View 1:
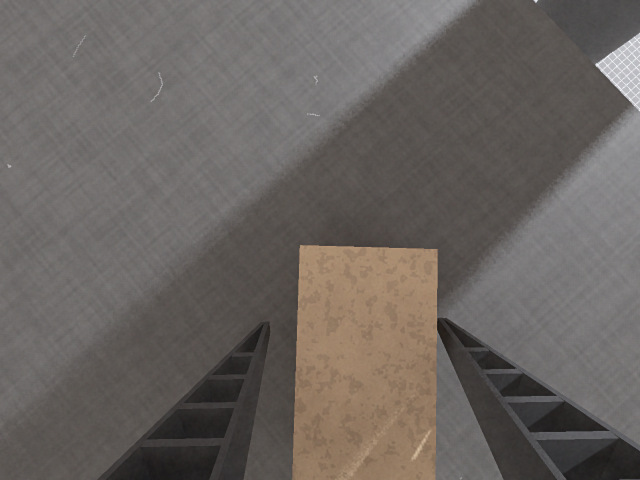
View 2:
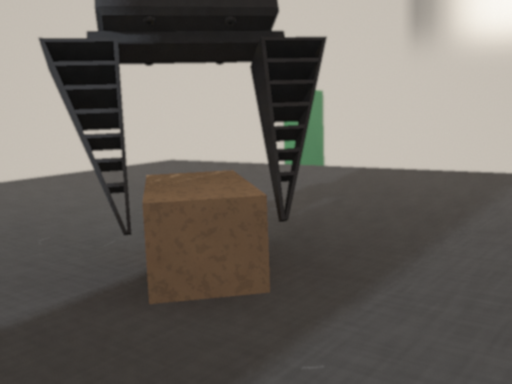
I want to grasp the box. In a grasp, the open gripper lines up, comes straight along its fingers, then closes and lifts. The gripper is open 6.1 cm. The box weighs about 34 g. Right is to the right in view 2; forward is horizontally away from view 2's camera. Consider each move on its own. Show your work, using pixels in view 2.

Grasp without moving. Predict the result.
Open fingertips: [131, 233] and [280, 220]
Their height above the table: 2.0 cm
Way in: clear.
The fingers overlap it by 1.9 cm from their tips.
Width at the pads: 4.3 cm
Once gripped, the pads press on it head-on.
Weight: about 34 g
Center of mass: [198, 224]
The pads can hold that.
Answer: It's held firmly, and lifts cleanly.

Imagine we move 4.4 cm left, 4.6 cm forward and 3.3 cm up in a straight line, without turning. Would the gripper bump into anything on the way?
Path of the gripper's tip: [208, 227] to [121, 141]
Height above the table: 2.0 cm to 5.4 cm
After 2.4 cm, a finger hits the box at [242, 177].
Answer: Yes.

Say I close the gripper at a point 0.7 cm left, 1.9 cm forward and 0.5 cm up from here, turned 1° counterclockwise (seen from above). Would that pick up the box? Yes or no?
Open fingertips: [125, 213] and [263, 201]
Their height above the table: 2.5 cm
Way in: clear.
The fingers overlap it by 1.3 cm from their tips.
Width at the pads: 4.3 cm
Once gripped, the pads press on it about 5° from head-on.
Weight: about 34 g
Center of mass: [198, 224]
The pads can hold that.
Answer: Yes
